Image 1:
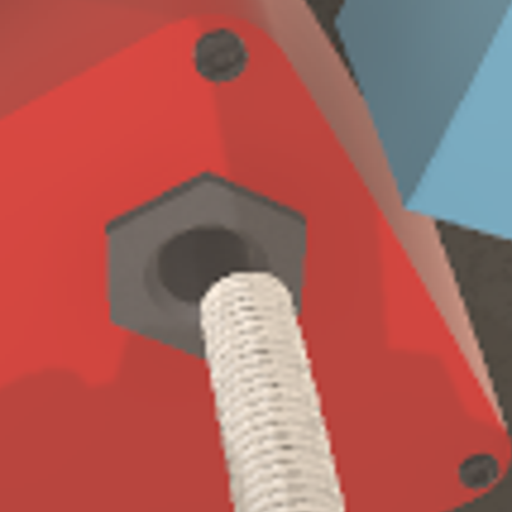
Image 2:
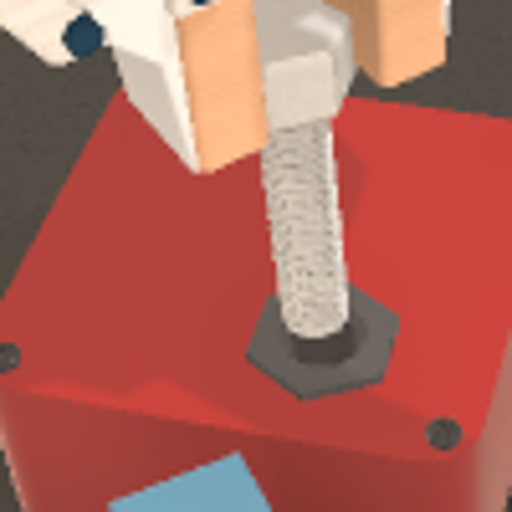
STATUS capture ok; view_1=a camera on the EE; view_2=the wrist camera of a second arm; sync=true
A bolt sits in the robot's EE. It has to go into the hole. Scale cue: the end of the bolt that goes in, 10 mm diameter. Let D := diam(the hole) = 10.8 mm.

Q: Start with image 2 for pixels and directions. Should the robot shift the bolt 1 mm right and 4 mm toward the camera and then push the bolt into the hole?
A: Not yet. That move goes the wrong way. Shift the bolt 1 mm right and 4 mm away from the camera. Then push it straight in.
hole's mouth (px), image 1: (206, 274)
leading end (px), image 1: (245, 306)
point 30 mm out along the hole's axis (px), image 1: (236, 474)
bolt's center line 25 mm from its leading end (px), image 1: (284, 484)
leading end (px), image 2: (316, 314)
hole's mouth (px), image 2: (323, 334)
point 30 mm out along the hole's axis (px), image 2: (312, 190)
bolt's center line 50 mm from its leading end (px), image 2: (285, 53)
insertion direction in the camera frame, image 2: [-0.05, 0.67, 0.74]
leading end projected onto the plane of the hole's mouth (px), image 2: (319, 353)
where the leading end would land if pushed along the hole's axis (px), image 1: (236, 256)
